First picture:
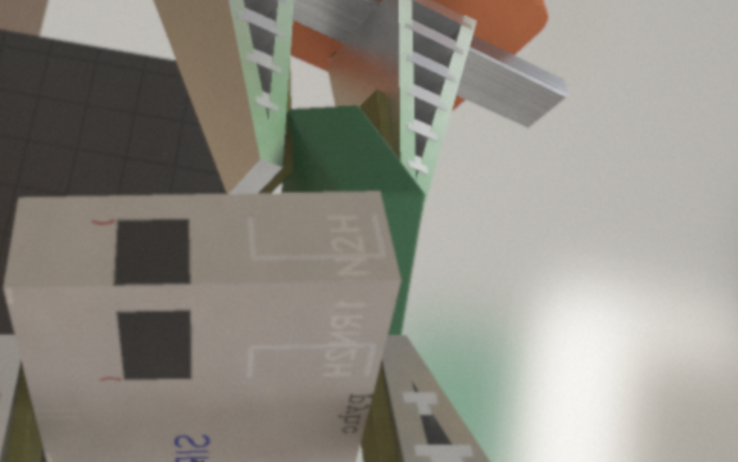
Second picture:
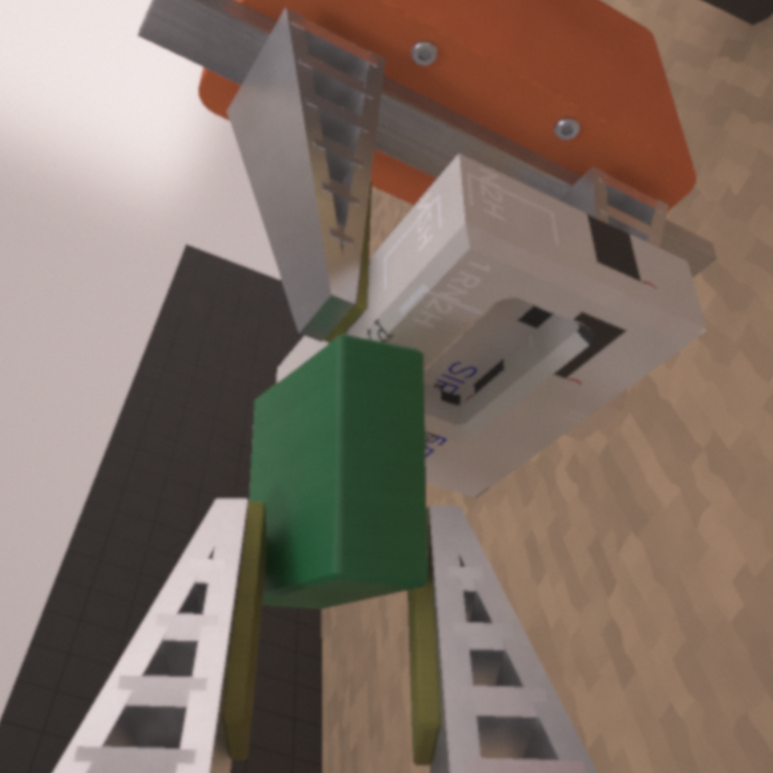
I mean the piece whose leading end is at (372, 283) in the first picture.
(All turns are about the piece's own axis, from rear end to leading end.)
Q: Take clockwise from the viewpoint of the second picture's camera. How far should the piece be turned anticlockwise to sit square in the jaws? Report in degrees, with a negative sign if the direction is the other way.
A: 26

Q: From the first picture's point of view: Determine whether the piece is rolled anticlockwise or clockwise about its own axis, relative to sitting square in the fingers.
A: anticlockwise

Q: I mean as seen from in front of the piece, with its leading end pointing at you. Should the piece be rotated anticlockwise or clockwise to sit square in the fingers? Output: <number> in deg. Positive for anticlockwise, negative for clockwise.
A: -26

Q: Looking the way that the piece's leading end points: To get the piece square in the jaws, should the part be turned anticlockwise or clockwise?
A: anticlockwise
